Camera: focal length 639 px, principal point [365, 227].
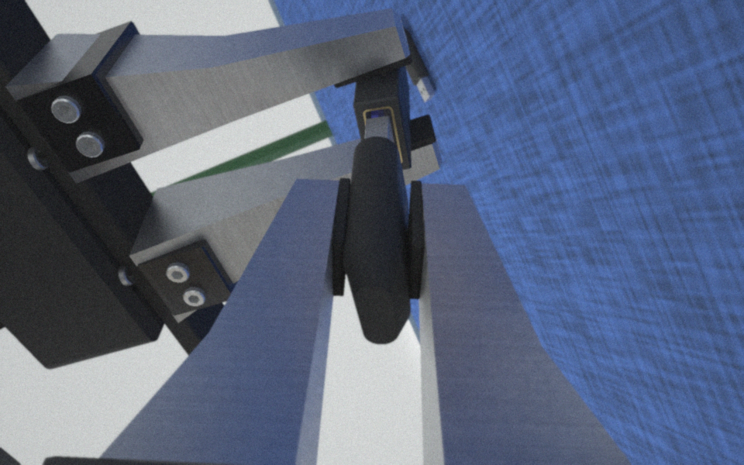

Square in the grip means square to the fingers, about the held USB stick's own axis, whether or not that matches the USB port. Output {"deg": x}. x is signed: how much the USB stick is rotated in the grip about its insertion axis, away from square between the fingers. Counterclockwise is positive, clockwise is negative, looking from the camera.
{"deg": 11.9}
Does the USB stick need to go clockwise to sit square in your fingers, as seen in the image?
Yes
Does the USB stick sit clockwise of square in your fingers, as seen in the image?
No
